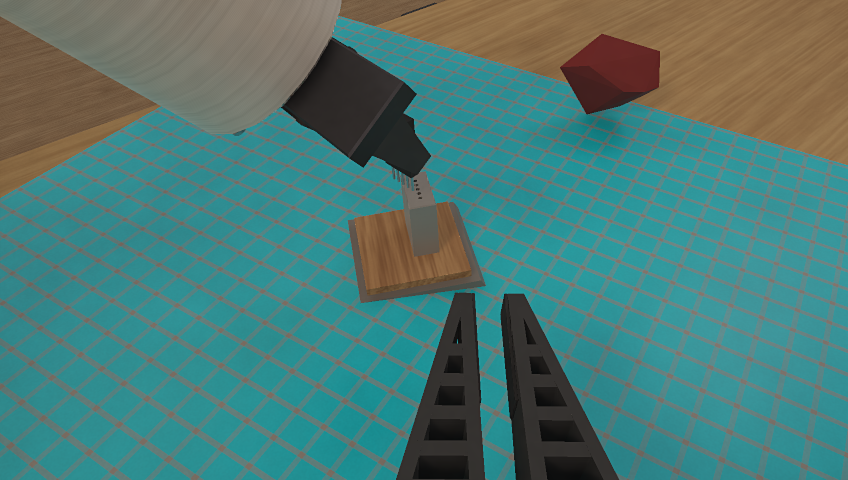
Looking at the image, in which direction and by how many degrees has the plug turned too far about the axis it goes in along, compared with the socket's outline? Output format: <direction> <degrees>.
counterclockwise 33
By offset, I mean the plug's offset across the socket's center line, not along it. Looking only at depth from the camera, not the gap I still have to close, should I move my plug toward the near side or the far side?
Toward the far side.
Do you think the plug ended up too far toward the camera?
Yes
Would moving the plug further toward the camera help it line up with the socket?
No
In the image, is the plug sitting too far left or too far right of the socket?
Left
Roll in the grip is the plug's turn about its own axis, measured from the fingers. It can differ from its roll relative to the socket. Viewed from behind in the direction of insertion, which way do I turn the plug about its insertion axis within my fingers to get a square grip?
Clockwise
